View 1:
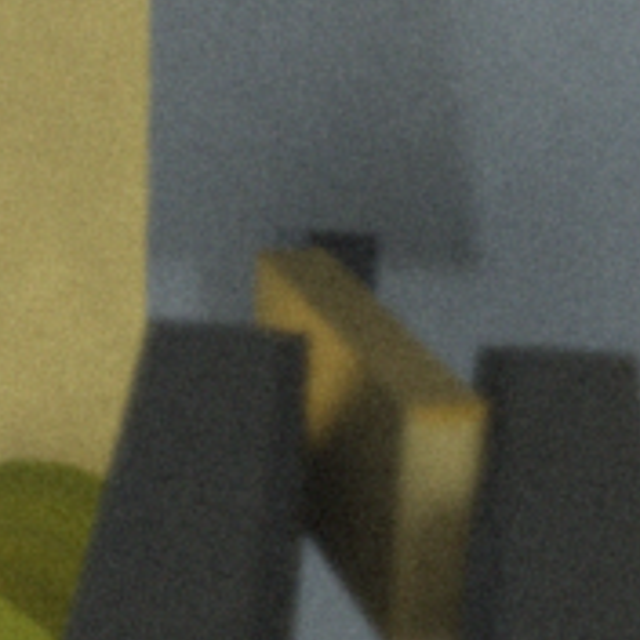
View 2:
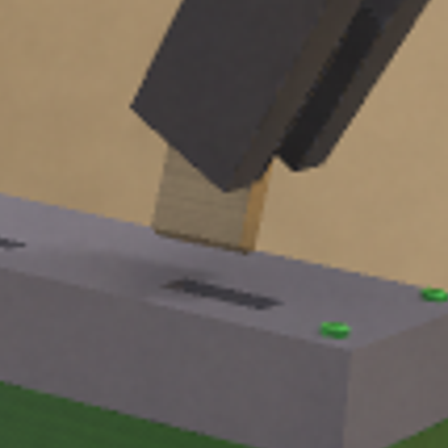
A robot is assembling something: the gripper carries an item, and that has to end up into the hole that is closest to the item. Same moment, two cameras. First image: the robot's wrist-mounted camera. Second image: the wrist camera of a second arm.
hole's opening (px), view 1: x=323, y=345
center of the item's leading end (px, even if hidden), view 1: x=282, y=348
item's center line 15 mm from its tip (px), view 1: x=354, y=434
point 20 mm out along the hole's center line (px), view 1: x=320, y=461
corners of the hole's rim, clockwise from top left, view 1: x=278, y=227, x=381, y=233, x=365, y=456, x=268, y=451
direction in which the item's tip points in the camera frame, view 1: [-0.36, -0.39, 0.85]
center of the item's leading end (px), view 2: x=201, y=244
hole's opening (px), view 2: x=222, y=294
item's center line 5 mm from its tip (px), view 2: x=208, y=208
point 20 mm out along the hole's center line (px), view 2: x=231, y=149
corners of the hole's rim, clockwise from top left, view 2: x=158, y=286, x=185, y=278, x=286, y=302, x=261, y=310
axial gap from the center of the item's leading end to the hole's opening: 6.9 mm
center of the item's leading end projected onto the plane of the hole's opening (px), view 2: x=198, y=294
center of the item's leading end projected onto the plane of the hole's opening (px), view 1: x=284, y=313
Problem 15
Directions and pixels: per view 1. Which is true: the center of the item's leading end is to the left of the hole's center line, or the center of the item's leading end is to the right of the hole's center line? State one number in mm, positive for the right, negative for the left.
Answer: -2.8
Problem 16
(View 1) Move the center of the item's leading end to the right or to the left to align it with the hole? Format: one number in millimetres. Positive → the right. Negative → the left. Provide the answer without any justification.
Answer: 2.8
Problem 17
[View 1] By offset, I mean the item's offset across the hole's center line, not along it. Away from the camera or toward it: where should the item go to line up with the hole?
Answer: Away from it
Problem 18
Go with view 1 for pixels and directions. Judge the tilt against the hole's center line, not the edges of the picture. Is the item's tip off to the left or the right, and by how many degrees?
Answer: The left, 18°
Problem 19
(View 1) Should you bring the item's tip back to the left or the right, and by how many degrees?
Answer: The right, 18°
